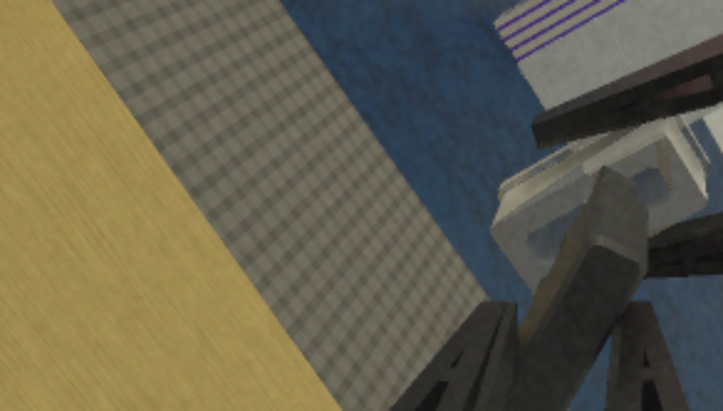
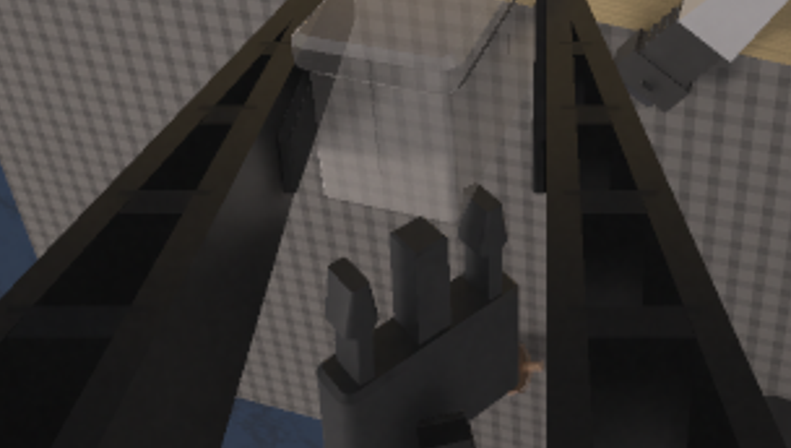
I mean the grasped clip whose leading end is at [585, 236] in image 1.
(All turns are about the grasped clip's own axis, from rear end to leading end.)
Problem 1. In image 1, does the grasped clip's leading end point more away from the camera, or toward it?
Away

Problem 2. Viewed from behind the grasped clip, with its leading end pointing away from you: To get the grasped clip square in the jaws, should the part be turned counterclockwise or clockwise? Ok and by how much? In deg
28.5 degrees counterclockwise

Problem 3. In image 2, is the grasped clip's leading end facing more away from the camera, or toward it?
Toward

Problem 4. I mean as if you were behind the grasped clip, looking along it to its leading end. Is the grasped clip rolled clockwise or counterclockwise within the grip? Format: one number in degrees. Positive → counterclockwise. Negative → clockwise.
-28.5
